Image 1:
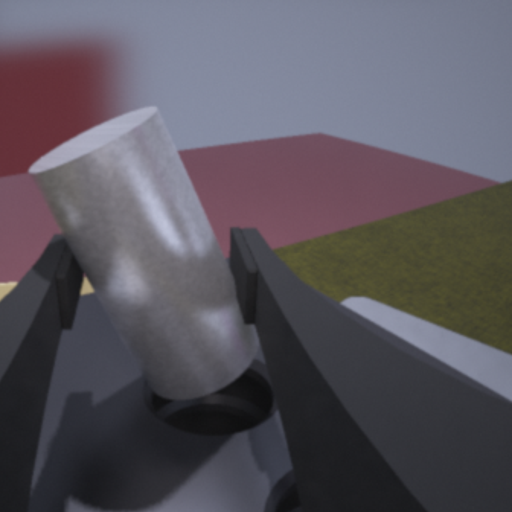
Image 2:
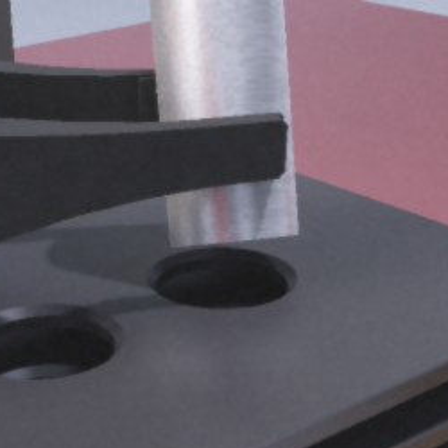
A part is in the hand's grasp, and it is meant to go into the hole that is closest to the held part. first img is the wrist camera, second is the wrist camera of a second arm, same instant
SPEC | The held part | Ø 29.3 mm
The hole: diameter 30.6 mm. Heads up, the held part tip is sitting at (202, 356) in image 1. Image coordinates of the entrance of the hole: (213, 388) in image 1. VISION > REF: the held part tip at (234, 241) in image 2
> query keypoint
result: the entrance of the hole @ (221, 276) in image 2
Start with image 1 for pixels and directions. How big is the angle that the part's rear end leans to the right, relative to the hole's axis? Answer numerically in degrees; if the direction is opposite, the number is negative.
-23
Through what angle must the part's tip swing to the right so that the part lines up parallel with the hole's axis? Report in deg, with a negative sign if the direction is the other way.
-23
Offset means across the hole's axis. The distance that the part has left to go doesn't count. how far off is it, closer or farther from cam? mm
farther, 3.1 mm
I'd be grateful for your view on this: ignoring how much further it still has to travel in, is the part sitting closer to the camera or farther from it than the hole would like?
farther
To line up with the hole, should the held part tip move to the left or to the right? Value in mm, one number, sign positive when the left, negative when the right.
-2.9
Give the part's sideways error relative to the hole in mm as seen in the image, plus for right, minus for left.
-2.9 mm
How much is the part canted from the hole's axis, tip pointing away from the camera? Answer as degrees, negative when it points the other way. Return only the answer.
3
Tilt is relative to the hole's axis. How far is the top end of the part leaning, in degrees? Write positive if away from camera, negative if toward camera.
-3°
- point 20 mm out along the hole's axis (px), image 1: (215, 319)
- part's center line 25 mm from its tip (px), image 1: (159, 273)
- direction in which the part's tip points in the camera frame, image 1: [0.41, 0.85, 0.32]
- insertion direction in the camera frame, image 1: [0.03, 0.94, 0.34]
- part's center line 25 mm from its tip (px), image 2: (225, 129)
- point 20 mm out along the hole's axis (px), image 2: (223, 193)
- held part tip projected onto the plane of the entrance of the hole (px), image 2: (233, 270)
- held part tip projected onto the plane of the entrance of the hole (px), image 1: (201, 380)
